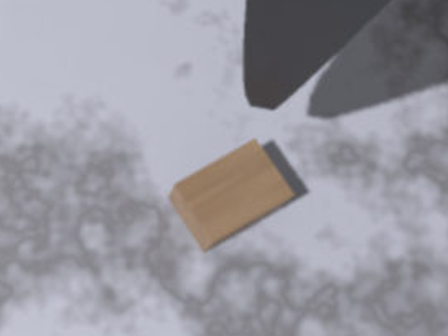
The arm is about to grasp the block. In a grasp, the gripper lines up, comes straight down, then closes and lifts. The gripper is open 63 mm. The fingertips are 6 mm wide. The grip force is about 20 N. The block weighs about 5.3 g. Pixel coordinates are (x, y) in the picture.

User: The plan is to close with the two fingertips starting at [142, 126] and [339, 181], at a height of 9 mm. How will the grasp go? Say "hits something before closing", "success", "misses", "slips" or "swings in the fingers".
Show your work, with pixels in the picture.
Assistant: Way in: clear.
The fingers overlap it by 6 mm from their tips.
They meet a corner or a slope.
That's too steep for friction to hold.
Answer: slips
